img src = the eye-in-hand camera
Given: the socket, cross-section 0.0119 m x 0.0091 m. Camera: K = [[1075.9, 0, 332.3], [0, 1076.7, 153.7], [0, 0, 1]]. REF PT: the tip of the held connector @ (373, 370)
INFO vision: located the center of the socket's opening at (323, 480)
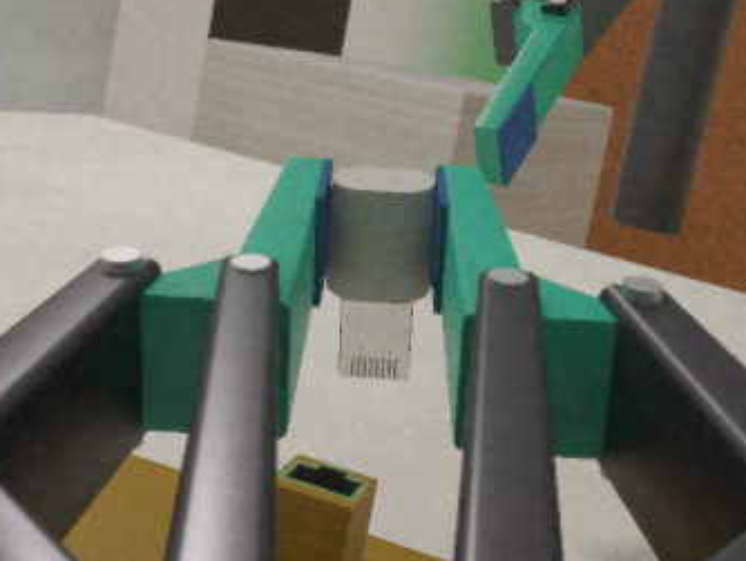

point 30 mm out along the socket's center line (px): (355, 313)
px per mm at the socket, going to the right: 5.8
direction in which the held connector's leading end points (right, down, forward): [-0.04, 0.96, 0.28]
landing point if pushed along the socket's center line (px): (349, 493)

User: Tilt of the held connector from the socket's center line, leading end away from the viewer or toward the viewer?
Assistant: away

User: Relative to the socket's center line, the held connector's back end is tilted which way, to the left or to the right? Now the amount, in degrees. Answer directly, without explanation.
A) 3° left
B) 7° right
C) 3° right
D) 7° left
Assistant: D

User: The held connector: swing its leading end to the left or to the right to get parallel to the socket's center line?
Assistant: left

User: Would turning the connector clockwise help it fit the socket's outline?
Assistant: Yes.

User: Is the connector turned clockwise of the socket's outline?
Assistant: No.

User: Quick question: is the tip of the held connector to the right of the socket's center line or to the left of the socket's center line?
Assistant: right

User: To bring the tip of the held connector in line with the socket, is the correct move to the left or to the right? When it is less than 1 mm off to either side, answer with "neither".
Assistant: left

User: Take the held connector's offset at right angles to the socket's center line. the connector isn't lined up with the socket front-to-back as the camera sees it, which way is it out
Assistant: forward, toward the camera

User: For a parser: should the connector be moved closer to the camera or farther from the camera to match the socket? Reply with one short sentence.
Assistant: It should be moved farther from the camera.
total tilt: 13°
